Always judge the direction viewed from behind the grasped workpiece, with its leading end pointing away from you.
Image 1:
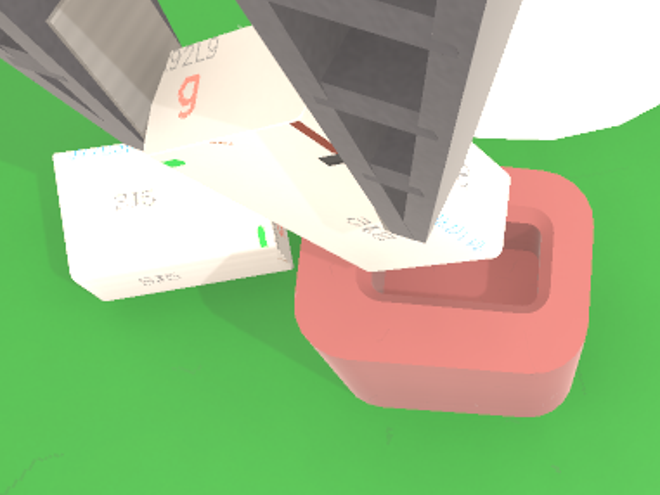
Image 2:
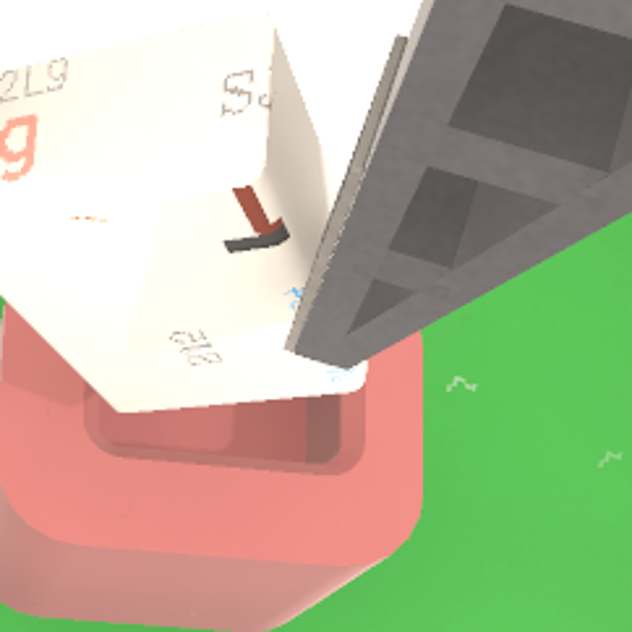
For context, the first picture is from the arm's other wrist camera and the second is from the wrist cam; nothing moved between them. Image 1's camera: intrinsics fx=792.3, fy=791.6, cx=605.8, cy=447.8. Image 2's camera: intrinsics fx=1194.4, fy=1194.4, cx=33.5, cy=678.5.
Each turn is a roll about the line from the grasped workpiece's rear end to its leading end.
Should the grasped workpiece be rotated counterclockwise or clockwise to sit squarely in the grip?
clockwise
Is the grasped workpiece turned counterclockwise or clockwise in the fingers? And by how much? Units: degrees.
counterclockwise, 16.0 deg
